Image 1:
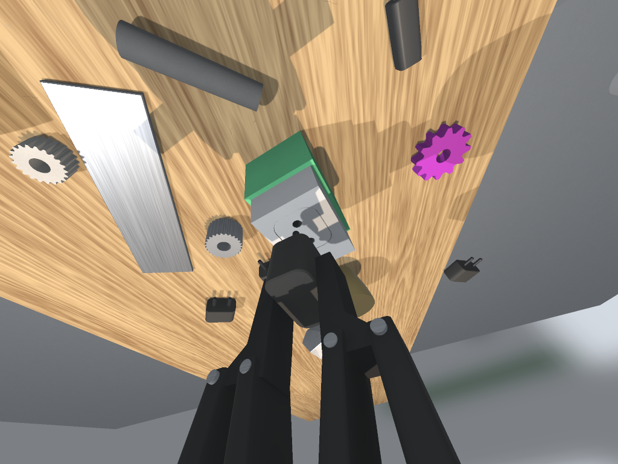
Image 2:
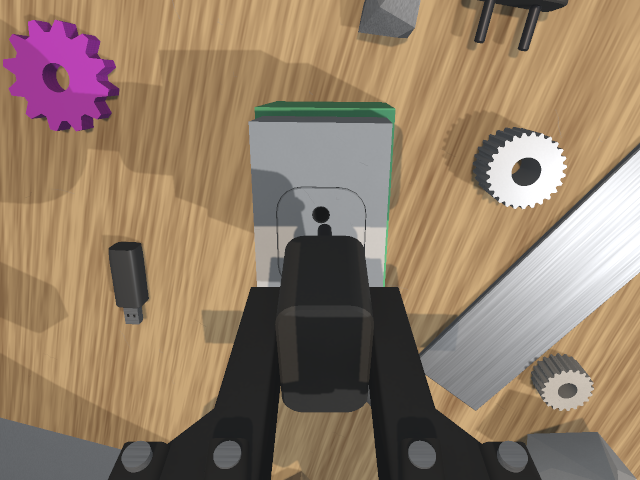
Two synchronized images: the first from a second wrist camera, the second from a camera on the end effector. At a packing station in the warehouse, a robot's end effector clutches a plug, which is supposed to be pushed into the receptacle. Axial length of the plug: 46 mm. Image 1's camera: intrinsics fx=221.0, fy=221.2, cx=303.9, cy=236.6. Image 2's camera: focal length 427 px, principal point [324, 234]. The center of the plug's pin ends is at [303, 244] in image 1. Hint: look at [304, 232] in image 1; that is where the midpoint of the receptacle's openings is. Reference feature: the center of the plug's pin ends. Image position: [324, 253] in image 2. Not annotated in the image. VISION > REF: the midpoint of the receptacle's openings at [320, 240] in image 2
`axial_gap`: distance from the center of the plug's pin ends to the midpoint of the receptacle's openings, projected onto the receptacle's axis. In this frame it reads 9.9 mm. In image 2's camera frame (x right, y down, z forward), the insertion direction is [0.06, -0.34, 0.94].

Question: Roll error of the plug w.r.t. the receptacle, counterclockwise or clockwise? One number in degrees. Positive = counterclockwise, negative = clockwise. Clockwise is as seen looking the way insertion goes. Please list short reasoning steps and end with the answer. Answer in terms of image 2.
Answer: Across its tip, its midline runs from [318, 253] to [331, 253]
Matched to the receptacle, that would run from [318, 253] to [331, 253]
So it's rolled about 0°
Final answer: 0
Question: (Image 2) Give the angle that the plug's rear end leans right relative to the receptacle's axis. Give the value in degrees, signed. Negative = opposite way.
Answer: 5
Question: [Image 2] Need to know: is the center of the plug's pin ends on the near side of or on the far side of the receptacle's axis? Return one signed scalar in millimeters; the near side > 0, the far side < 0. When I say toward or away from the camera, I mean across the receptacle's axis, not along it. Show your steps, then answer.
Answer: Image 2: tip at [324, 253], receptacle at [320, 240]
Image 1: tip at [303, 244], receptacle at [304, 232]
Let g be the gap along the axis, d the offset away from image 2's camera, and s the offset to the right in image 2
s ≈ 2.0 mm
In image 2 it looks 3.7 mm out along the axis: 0.36 g + 0.93 d - 0.02 s = 3.7
In image 1 it looks 7.0 mm out along the axis: 0.7 g - 0.71 d + 0.12 s = 7.0
Solving: g = 9.9 mm, d = 0.2 mm
Final answer: -0.2
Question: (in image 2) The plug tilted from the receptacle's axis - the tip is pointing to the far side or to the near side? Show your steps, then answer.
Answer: If it were straight, the plug would be seen about 22° from end-on
It's seen about 36° from end-on
Its rear end leans 36 - 22 = 14° to the far side, so its tip points to the near side
Final answer: near side
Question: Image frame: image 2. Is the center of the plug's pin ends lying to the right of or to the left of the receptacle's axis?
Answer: right
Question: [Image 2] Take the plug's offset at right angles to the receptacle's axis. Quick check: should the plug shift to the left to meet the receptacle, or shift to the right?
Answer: It should shift to the left.
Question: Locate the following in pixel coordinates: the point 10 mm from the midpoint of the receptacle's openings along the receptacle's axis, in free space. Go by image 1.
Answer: [306, 243]
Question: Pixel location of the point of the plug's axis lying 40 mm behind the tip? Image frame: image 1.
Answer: [303, 293]
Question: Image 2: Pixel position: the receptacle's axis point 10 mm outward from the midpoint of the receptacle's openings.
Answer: [318, 251]
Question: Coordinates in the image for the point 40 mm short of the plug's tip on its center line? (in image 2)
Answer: [324, 347]
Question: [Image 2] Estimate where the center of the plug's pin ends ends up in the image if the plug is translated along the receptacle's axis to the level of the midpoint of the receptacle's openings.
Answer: [326, 242]
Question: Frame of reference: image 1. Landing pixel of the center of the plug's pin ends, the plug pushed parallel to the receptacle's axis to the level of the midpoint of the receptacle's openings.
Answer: [301, 233]
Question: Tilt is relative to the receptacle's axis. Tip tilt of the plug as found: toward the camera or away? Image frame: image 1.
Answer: As found, the tip is tilted 12° away from the camera.
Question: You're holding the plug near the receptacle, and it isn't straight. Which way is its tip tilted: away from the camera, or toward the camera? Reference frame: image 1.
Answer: away
